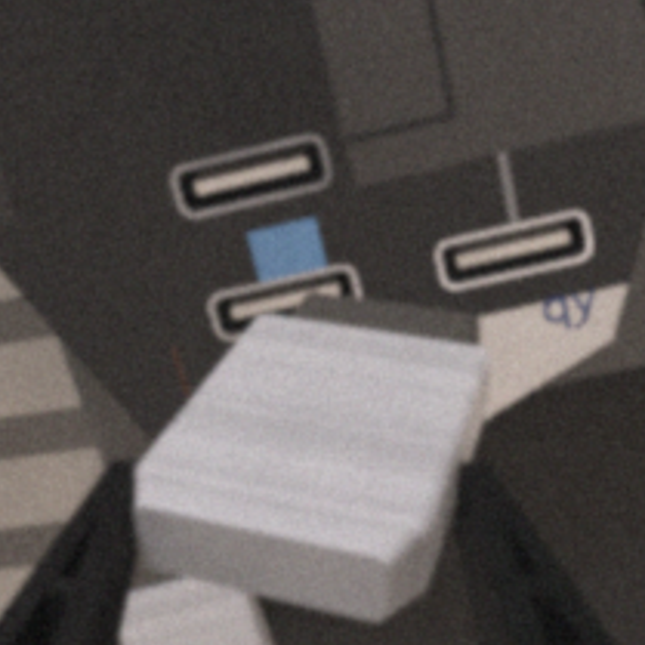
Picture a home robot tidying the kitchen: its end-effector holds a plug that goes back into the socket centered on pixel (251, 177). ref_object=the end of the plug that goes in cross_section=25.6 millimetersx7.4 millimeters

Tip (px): (389, 324)
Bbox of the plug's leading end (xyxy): [304, 291, 480, 359]
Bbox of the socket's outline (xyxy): [177, 142, 325, 210]
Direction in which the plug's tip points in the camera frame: [0.32, -0.43, 0.84]
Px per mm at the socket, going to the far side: 5.5

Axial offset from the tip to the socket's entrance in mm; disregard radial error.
Hard to tell from nearly end-on: roughly 31 to 51 mm. A look from the side would help.
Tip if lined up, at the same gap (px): (235, 254)
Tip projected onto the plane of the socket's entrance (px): (371, 233)
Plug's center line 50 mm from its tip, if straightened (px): (429, 522)

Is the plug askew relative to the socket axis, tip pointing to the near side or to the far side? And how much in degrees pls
Near side, 5.8°

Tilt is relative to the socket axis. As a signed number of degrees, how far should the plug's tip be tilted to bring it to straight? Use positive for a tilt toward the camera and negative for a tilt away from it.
-5.8°

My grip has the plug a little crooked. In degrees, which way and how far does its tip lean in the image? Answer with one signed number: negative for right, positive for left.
-18.9°

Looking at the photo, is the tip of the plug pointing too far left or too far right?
It's pointing too far right.

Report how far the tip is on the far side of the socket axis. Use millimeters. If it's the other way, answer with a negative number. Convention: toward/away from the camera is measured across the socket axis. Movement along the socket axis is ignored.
11.0

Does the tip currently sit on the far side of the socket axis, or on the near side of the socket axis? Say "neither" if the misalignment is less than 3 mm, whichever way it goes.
Far side

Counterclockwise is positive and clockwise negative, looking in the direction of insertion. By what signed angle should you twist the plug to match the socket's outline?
+14.2°

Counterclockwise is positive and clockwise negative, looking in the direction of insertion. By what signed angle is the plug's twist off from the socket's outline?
-14.2°
